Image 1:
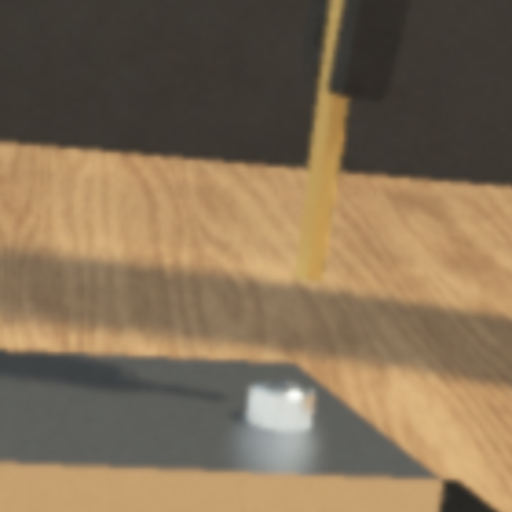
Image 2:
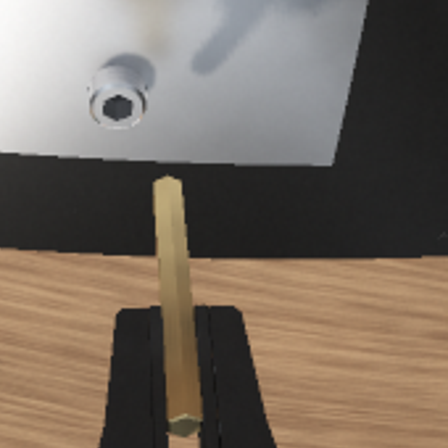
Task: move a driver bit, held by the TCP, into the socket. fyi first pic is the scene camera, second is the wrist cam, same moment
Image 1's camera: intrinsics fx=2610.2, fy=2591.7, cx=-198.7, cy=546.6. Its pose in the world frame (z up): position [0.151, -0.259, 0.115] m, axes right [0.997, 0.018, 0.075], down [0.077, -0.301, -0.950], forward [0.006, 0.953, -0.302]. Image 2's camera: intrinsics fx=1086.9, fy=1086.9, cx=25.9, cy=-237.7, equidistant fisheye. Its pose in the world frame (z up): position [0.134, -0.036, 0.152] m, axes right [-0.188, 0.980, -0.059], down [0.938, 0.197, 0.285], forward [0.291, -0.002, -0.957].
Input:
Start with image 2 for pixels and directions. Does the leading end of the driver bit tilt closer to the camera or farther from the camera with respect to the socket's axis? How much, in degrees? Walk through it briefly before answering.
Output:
Leading end at (167, 186)
30 mm back along its center line: (184, 424)
If it were straight, that would be at (184, 424)
The difference has a component of 0.0 px closer to the camera
At about 7.78 px/mm, that's 0.0 / 7.78 = 0.0 mm
Its tail end leans asin(0.0 / 30) = 0° that way
=> 0°
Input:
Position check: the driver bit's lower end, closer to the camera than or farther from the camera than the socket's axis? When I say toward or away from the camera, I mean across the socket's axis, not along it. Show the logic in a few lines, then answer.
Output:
Image 2: leading end at (167, 186), socket at (117, 108)
Image 1: leading end at (308, 279), socket at (283, 385)
Let g be the gap along the axis, d the offset away from image 2's camera, and s the offset to the right in image 2
s ≈ 4.5 mm
In image 2 it looks 8.0 mm out along the axis: 0.57 g + 0.82 d - 0.03 s = 8.0
In image 1 it looks 10.3 mm out along the axis: 0.97 g + 0.1 d + 0.2 s = 10.3
Solving: g = 9.3 mm, d = 3.4 mm
=> Farther
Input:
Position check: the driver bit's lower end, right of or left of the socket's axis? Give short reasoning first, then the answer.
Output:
Leading end at (167, 186), socket at (117, 108)
Gap along the axis ≈ 9.3 mm
Pushed straight in, it lands at (162, 131)
Its miss has a component of 43.4 px right
Scale that way ≈ 9.67 px/mm
Offset = 43.4 / 9.67 = 4.5 mm
=> Right
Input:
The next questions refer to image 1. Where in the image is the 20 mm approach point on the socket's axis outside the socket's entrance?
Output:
(311, 174)
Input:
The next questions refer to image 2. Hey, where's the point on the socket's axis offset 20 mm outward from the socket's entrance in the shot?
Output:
(120, 235)
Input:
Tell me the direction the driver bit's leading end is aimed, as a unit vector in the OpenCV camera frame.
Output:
[0.06, -0.29, 0.96]
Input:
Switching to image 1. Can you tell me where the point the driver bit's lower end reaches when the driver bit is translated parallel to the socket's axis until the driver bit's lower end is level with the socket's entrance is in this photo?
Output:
(295, 373)
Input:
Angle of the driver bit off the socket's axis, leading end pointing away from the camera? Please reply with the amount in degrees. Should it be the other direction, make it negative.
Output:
0
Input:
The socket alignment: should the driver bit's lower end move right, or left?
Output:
Left
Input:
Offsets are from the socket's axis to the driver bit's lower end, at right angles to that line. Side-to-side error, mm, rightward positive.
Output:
1.0 mm
